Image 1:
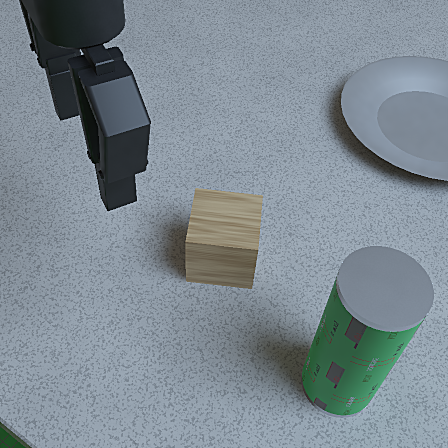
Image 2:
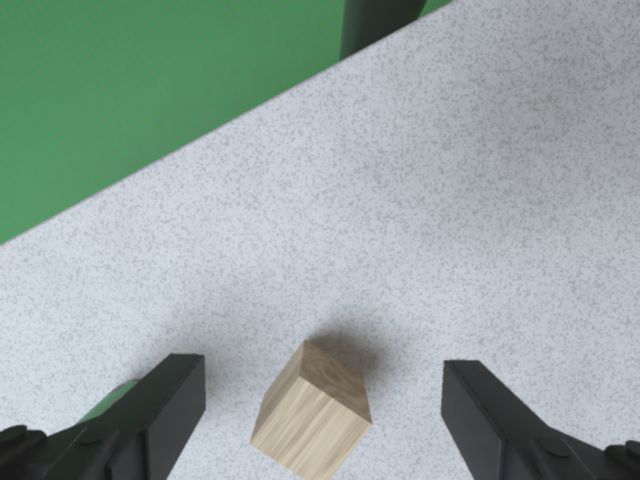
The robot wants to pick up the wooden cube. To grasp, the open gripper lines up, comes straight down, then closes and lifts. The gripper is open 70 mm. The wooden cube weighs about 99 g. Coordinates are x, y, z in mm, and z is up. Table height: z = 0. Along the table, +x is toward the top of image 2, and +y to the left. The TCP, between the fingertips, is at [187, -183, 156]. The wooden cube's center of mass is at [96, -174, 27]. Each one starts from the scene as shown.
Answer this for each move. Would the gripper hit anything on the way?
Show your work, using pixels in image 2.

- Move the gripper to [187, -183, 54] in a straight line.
Path of the gripper's tip: [323, 384] to [324, 291]
Height above the table: 156 mm to 54 mm
Nothing is in the way.
Answer: No.

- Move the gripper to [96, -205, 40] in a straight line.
Path of the gripper's tip: [323, 384] to [359, 420]
Height above the table: 156 mm to 40 mm
After 131 mm, a finger hits the wooden cube at [299, 430].
Answer: Yes.
